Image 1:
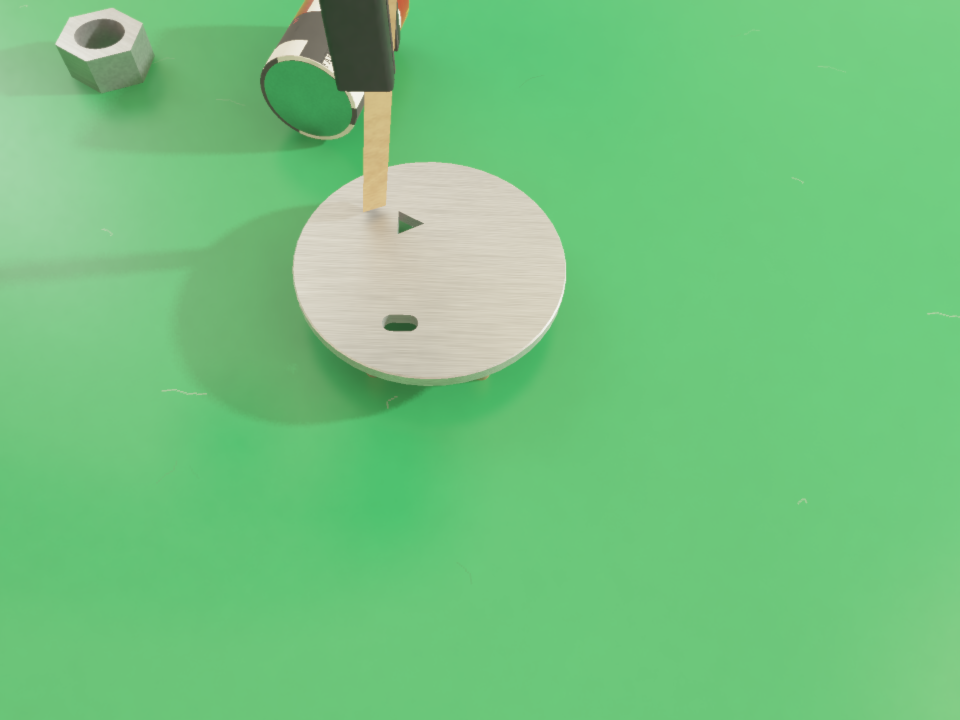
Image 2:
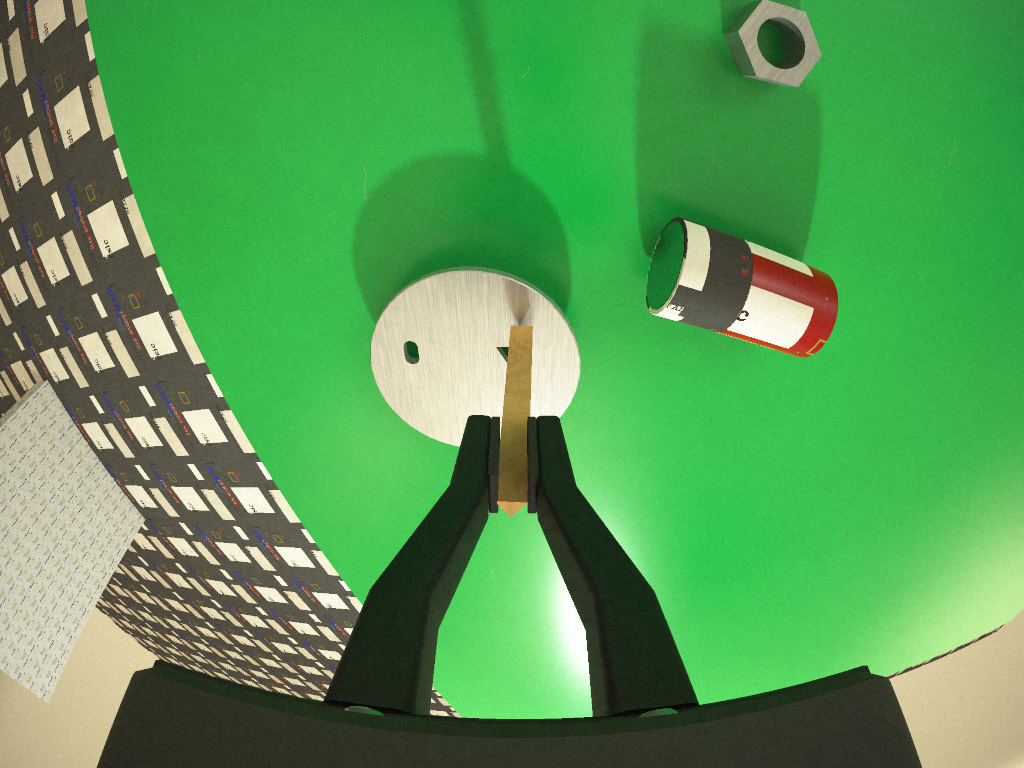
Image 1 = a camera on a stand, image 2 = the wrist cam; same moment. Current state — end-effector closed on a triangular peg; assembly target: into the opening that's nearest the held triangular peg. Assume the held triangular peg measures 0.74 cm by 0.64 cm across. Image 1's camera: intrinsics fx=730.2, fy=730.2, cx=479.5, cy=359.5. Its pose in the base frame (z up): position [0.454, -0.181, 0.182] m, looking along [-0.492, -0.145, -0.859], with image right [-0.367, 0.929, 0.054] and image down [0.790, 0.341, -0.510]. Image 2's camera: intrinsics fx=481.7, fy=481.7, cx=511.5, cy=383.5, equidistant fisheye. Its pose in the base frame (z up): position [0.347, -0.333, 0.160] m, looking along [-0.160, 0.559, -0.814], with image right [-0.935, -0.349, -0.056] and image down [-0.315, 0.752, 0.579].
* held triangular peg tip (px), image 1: [371, 203]
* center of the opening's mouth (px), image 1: [406, 222]
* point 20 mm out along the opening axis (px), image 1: [404, 173]
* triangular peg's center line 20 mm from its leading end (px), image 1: [372, 152]
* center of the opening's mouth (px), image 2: [508, 353]
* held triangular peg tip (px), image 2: [521, 331]
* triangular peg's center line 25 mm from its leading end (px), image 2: [518, 379]
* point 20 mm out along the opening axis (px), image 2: [505, 386]
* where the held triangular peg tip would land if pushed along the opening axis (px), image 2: [521, 327]
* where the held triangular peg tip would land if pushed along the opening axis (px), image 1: [372, 209]
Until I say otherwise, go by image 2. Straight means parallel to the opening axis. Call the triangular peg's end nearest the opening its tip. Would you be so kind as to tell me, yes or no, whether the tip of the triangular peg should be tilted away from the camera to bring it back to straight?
Yes
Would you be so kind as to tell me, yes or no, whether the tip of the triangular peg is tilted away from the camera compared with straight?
No
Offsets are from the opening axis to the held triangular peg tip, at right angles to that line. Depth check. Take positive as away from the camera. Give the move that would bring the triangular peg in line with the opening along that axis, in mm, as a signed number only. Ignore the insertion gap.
+10.9
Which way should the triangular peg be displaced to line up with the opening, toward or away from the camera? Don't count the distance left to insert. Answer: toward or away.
away
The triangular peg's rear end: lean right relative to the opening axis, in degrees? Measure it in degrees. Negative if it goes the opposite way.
1
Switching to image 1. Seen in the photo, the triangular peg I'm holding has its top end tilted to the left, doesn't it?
No
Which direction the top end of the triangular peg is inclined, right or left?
It is inclined to the right.
